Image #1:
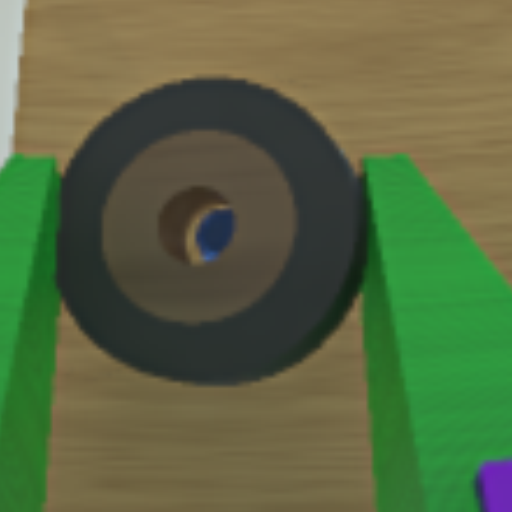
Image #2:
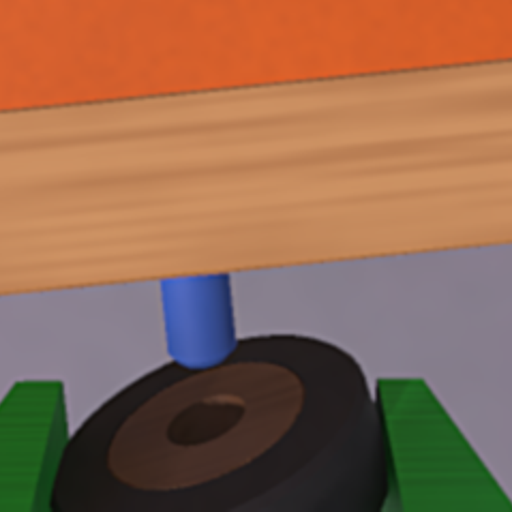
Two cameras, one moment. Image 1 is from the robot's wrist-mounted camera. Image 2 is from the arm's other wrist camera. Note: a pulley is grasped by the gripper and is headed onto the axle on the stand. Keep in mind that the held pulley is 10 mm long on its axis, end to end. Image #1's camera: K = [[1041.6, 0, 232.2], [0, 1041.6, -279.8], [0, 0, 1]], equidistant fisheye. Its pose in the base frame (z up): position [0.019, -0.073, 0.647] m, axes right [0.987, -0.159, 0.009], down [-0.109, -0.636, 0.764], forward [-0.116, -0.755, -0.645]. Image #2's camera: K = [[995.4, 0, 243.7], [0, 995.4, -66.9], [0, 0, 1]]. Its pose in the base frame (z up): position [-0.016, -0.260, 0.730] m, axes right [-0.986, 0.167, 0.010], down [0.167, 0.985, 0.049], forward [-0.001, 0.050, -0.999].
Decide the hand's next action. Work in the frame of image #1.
Swing the pulley's rear end 12 degrees right, pivoting on its leading end. Move the pulley 0.0022 m toward the top of the picture. Then slide it straight on.
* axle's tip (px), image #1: (225, 234)
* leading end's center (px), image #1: (222, 241)
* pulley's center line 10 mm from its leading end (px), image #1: (196, 225)
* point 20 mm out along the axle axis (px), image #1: (207, 199)
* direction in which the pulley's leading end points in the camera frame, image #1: [0.29, 0.62, 0.73]
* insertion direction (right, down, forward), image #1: [0.09, 0.64, 0.76]
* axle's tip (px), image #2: (203, 355)
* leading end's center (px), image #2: (205, 419)
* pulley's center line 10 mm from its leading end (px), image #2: (232, 501)
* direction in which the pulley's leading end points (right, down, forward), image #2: [-0.30, -0.95, -0.05]
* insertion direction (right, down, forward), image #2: [-0.10, -0.99, -0.05]
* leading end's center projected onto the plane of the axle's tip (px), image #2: (200, 364)
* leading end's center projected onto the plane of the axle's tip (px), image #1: (227, 250)
